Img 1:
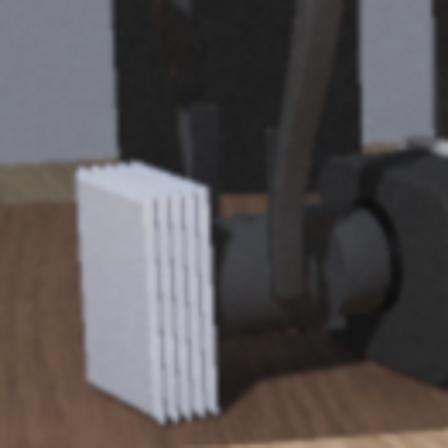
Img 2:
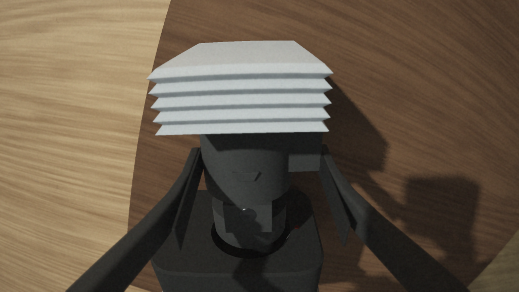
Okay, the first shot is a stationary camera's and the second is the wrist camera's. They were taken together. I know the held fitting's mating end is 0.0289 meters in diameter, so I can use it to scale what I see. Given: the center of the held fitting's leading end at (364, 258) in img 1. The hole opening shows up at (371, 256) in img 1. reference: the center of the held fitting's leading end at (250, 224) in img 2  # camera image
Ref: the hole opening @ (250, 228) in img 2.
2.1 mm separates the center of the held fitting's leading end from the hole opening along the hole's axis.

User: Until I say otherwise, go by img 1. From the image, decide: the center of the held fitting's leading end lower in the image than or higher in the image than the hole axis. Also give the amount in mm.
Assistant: 0.1 mm lower
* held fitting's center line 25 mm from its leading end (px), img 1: (279, 270)
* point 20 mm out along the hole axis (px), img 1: (303, 266)
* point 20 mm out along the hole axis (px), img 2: (248, 190)
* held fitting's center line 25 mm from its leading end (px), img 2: (248, 173)
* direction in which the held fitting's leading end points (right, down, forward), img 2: [0.02, 0.90, 0.44]
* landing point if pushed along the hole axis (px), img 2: (250, 228)
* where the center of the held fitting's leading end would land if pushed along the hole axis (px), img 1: (371, 257)
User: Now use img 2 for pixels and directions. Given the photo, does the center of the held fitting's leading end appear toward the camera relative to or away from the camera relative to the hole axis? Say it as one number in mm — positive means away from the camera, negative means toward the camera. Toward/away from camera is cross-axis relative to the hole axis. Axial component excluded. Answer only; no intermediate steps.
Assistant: +0.1
